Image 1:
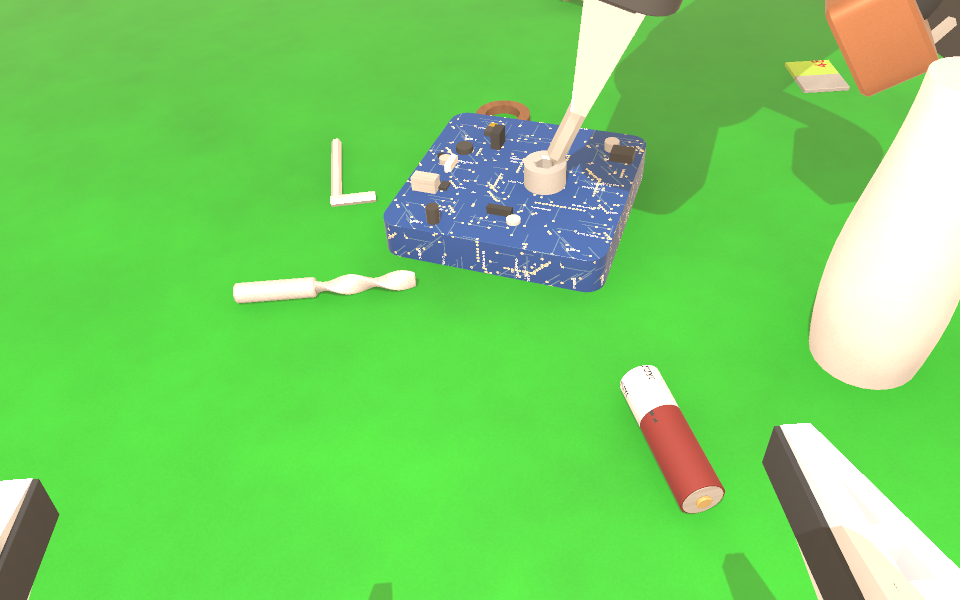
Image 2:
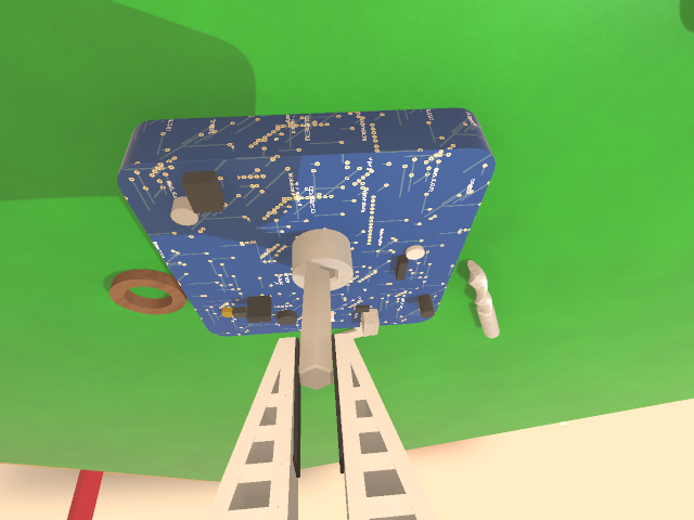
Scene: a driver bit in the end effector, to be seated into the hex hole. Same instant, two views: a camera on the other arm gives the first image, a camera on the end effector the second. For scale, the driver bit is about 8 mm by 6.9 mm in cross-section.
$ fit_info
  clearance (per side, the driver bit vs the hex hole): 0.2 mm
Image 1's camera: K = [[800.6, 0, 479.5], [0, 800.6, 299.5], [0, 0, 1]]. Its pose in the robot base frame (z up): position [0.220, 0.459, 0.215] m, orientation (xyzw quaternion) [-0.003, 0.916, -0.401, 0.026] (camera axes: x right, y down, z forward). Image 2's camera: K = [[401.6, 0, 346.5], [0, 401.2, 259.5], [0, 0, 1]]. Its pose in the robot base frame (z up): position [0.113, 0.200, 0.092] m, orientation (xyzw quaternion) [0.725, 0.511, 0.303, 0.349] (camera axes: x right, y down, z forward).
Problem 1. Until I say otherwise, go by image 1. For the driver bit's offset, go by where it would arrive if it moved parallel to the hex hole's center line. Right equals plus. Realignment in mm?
-4.2 mm
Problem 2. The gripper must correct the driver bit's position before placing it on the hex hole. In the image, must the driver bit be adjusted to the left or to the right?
To the left
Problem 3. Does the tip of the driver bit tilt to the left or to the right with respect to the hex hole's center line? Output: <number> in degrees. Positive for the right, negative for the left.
-21
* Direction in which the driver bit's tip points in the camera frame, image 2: [-0.05, -0.55, 0.84]
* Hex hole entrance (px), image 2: (322, 276)
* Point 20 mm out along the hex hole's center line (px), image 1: (545, 120)
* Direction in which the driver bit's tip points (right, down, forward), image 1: [-0.32, 0.63, 0.71]
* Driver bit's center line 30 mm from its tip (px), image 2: (316, 356)
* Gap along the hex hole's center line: 2.7 mm
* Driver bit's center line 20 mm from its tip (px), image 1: (573, 118)
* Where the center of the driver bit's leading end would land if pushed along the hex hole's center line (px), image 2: (317, 269)
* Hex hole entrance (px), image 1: (545, 162)
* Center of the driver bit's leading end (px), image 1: (555, 155)
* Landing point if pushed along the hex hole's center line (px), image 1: (554, 161)
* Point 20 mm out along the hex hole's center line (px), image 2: (326, 338)
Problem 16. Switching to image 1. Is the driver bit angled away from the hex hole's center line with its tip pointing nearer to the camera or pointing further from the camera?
Further
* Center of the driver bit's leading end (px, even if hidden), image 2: (317, 277)
